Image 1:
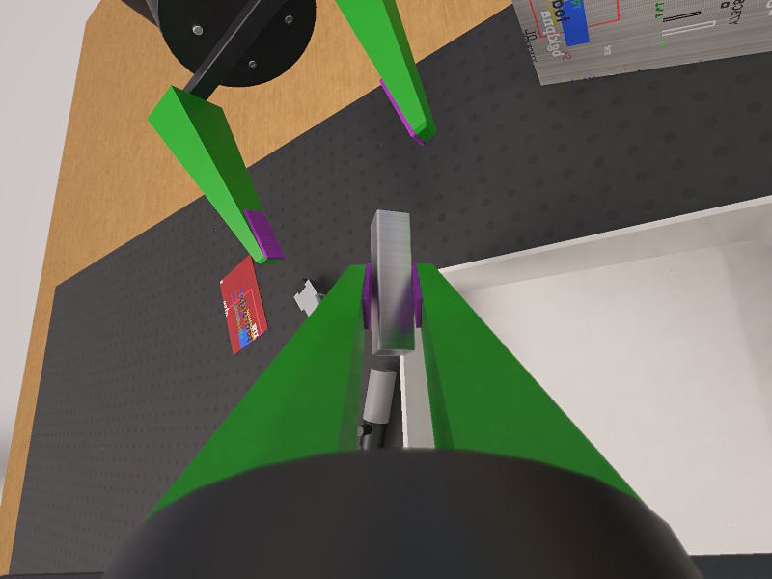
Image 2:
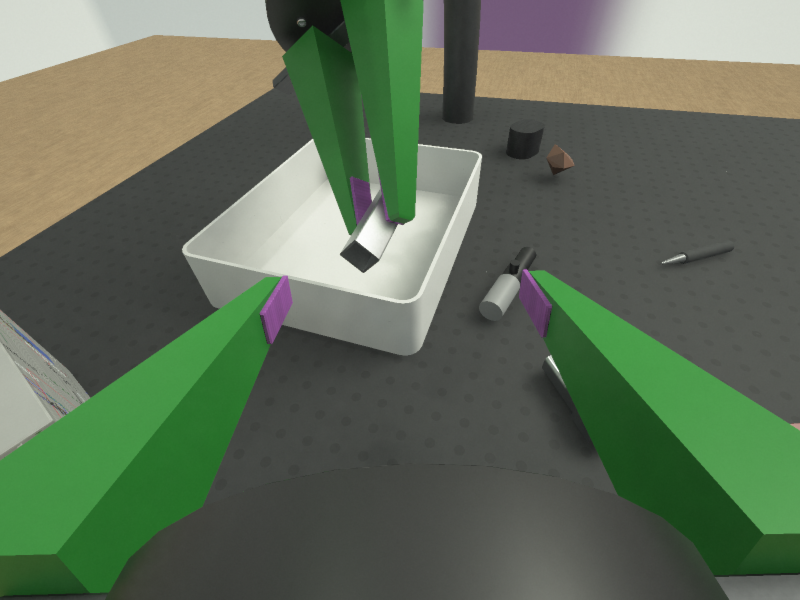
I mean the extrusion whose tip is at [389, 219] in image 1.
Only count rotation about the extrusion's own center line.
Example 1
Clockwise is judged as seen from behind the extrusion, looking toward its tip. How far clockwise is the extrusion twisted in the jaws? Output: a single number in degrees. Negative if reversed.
15
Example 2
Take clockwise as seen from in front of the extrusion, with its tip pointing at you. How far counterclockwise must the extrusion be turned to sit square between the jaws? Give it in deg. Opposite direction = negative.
-15
